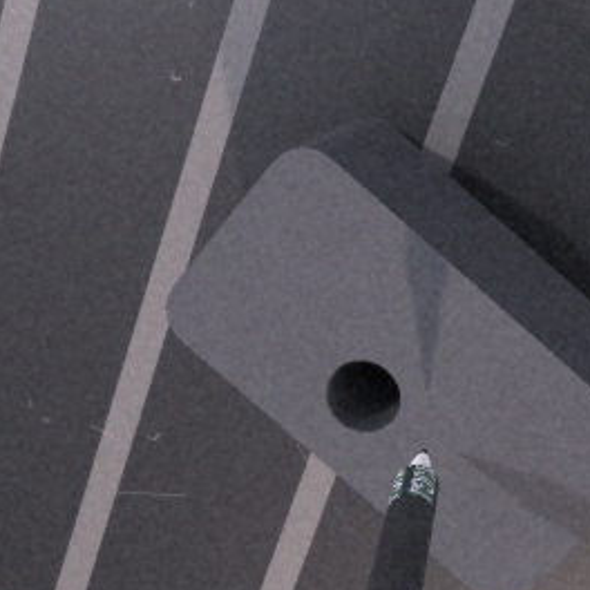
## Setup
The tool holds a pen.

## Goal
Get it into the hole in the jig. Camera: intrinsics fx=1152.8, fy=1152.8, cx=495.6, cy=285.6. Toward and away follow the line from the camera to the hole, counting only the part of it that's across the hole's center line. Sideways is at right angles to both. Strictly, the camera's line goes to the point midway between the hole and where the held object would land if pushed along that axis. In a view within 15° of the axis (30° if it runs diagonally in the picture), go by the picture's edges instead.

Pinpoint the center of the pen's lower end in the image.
(424,450)

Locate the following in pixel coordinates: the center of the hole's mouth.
(363,396)

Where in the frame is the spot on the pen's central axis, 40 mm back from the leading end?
(401,556)

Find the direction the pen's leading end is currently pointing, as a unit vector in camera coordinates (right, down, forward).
[0.02, -0.22, 0.98]

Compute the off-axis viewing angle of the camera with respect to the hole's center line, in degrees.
24.9 degrees

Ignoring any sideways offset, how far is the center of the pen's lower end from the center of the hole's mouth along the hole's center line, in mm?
7.0 mm

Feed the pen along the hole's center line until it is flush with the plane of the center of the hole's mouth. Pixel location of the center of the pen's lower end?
(432,435)

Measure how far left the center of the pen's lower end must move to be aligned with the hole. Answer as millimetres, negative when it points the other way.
13.8

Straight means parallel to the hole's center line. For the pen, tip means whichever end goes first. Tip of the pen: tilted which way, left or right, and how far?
5.0° to the left

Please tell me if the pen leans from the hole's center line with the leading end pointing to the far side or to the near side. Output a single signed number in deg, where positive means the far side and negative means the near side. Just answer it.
5.3

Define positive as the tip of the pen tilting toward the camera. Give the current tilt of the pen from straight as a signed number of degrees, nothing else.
-5.3
